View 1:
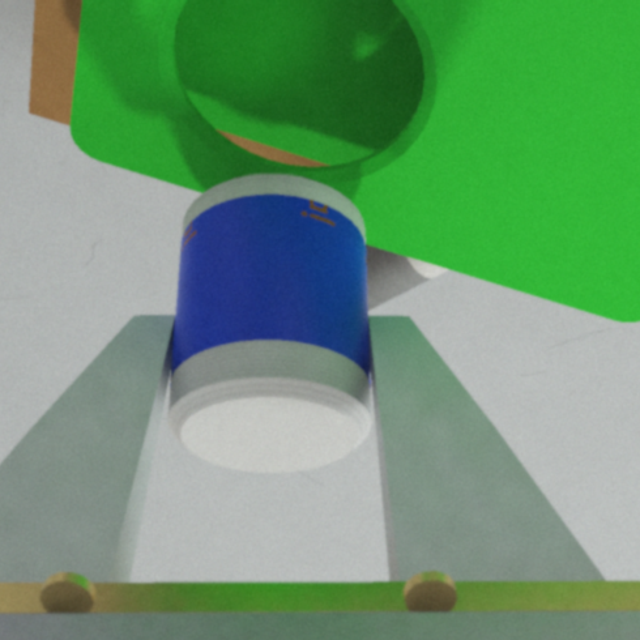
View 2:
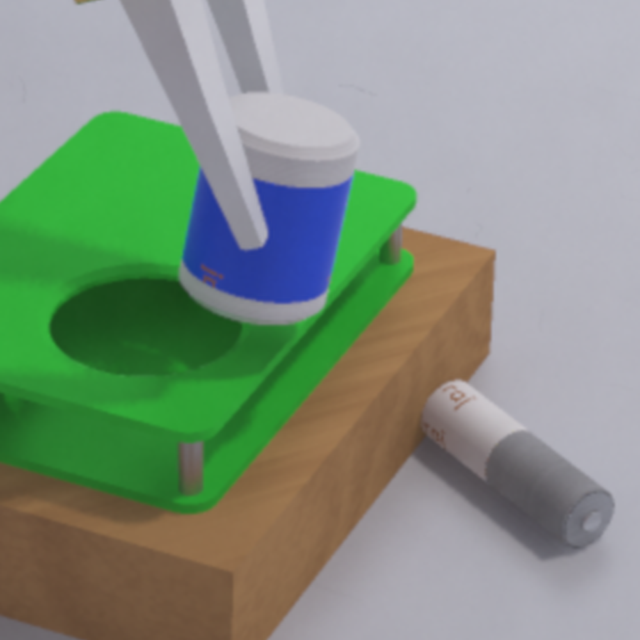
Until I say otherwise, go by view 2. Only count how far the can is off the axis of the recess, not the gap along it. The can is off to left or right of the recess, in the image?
Right
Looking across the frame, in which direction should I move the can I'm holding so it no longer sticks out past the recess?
To the left.
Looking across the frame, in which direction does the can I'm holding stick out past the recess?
To the right.
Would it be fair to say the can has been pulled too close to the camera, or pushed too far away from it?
pulled
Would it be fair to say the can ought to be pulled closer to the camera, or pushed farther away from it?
pushed
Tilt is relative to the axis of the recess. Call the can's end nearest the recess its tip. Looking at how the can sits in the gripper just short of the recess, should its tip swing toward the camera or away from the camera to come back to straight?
Its tip should swing 7.0° away from the camera.
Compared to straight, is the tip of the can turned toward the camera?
Yes
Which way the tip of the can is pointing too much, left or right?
It points too much to the left.
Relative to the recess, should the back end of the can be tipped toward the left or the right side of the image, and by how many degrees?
Toward the left side, 10.4 degrees
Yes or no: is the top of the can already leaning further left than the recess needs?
no
